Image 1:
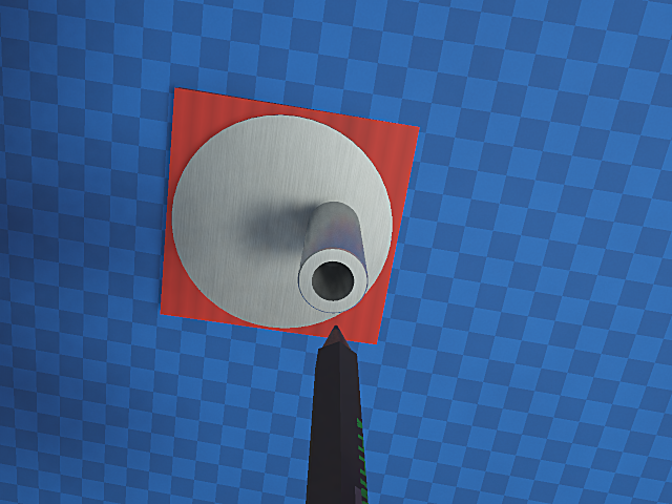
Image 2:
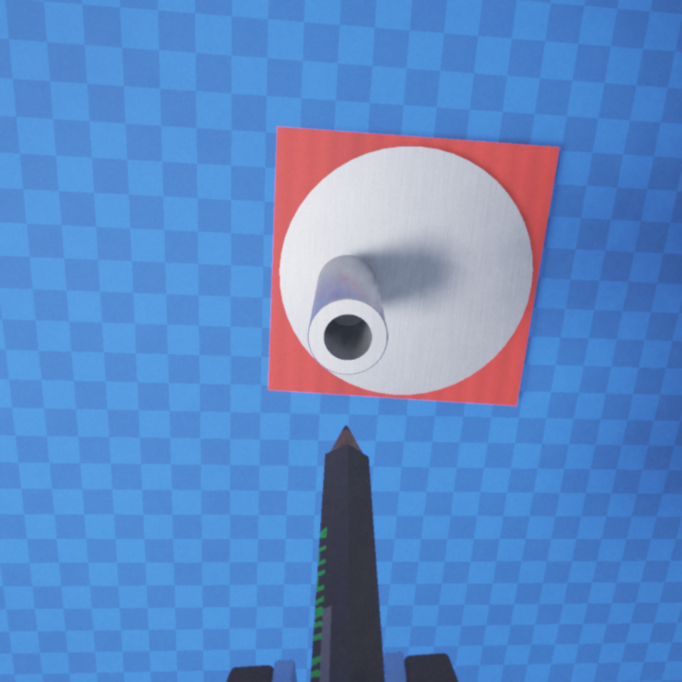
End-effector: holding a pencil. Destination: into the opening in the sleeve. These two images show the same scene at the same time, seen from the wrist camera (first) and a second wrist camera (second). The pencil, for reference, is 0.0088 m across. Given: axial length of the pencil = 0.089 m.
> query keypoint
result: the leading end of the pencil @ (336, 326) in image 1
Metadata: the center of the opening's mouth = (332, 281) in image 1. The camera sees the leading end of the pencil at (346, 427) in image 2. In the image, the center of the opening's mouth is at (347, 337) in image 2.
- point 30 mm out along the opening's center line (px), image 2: (348, 381)
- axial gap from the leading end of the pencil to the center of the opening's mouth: 41.4 mm
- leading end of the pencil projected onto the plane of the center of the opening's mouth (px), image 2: (346, 356)
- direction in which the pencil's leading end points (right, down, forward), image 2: [0.00, -0.31, 0.95]
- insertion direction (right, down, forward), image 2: [0.00, -0.31, 0.95]
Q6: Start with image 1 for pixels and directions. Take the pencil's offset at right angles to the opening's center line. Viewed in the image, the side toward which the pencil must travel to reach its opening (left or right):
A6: Left
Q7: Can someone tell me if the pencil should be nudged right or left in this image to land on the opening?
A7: It should be nudged left.
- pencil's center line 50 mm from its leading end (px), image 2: (346, 611)
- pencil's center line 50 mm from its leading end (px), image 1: (336, 487)
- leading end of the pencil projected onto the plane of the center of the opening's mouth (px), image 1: (336, 265)
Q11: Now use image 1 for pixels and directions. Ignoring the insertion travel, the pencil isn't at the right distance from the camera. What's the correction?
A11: Move it farther from the camera.
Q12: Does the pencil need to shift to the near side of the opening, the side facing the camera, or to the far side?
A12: far
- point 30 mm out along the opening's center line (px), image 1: (332, 325)
